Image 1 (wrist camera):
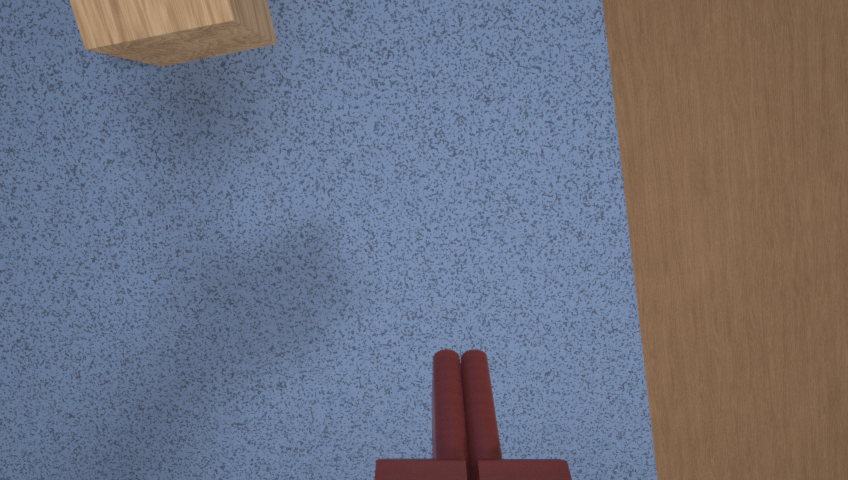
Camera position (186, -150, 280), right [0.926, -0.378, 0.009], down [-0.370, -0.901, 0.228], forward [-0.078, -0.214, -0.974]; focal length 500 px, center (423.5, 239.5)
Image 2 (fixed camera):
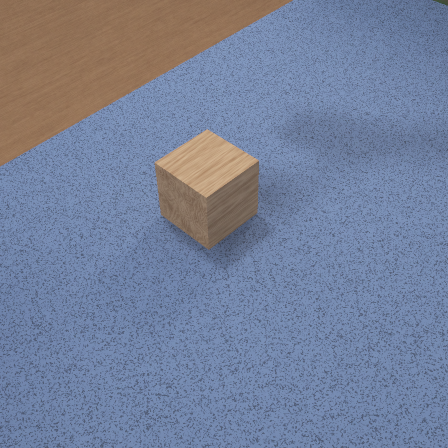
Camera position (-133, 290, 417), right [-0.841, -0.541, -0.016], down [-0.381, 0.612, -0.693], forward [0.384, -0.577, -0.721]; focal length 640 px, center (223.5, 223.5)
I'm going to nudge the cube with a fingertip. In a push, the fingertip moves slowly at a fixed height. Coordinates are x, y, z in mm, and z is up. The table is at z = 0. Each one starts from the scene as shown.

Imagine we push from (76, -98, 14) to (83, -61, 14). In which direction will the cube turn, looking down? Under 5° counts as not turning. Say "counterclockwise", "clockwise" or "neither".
clockwise

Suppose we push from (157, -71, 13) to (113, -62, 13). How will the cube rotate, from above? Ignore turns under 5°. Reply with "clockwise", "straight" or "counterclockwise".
clockwise

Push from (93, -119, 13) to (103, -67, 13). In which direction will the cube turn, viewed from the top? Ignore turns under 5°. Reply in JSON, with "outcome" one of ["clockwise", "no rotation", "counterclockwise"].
{"outcome": "no rotation"}

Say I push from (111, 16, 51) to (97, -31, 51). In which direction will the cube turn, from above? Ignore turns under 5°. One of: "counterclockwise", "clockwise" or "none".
counterclockwise

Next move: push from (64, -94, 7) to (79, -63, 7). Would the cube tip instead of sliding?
No
